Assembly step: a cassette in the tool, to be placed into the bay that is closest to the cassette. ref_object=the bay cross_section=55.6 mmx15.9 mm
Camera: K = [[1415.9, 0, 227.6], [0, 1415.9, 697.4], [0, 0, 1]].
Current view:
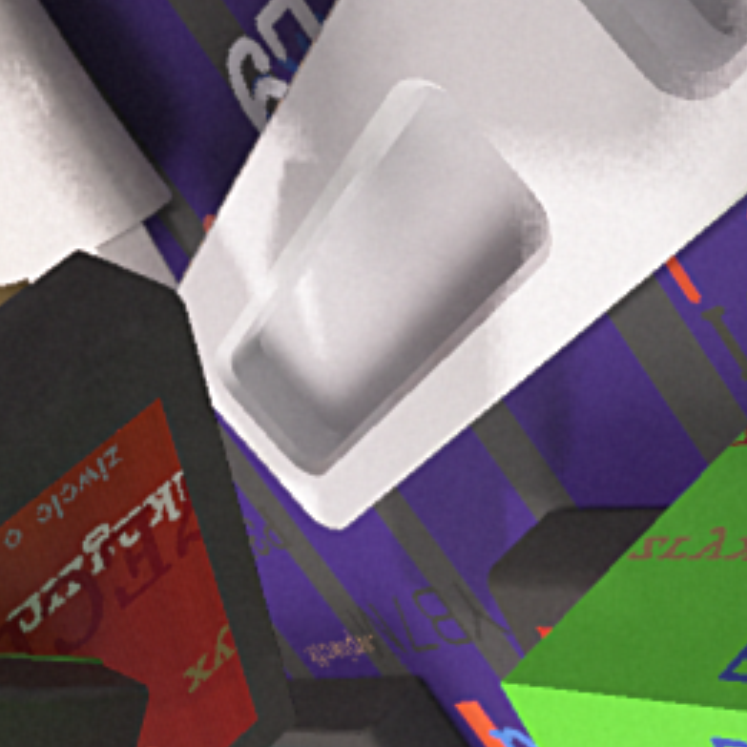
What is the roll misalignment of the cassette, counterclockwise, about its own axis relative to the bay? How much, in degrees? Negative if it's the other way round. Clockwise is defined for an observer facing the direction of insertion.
39.6
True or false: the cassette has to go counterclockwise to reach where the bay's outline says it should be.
False.
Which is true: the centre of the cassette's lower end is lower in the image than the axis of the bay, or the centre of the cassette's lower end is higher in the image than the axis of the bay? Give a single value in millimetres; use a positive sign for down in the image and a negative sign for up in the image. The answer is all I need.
5.0
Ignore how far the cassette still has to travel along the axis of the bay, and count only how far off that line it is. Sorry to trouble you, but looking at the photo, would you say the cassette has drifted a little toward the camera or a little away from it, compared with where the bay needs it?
toward
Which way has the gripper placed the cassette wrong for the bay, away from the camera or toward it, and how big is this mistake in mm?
Toward the camera, 0.9 mm.
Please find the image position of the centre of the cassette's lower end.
(201, 514)
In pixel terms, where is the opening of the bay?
(352, 314)
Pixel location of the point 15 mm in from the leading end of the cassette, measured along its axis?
(81, 618)
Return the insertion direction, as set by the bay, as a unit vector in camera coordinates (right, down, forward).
[0.69, -0.64, 0.34]
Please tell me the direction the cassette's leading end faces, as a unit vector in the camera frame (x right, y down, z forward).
[0.69, -0.64, 0.34]
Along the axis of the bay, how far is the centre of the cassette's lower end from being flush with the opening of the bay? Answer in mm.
26.1 mm
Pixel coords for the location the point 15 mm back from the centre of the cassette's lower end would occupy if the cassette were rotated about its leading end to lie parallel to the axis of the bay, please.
(81, 618)
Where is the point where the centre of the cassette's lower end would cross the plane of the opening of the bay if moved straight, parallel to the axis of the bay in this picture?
(389, 352)
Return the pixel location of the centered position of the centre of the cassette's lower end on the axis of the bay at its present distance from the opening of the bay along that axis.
(162, 474)
